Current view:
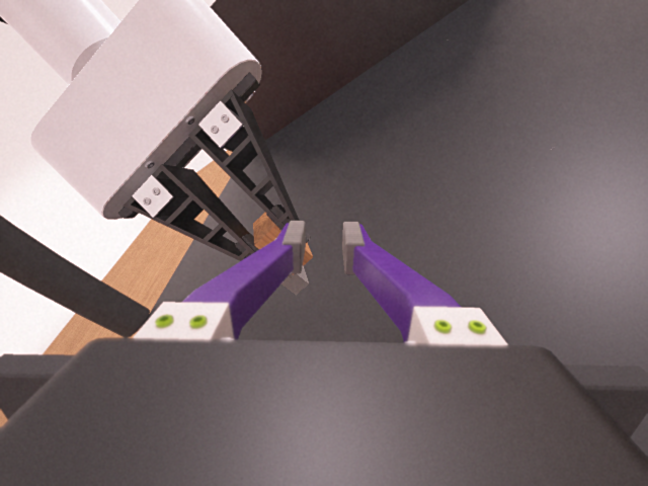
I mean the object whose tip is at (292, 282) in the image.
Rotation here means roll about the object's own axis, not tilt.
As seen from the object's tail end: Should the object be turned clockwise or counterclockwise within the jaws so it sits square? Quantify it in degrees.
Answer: 0°
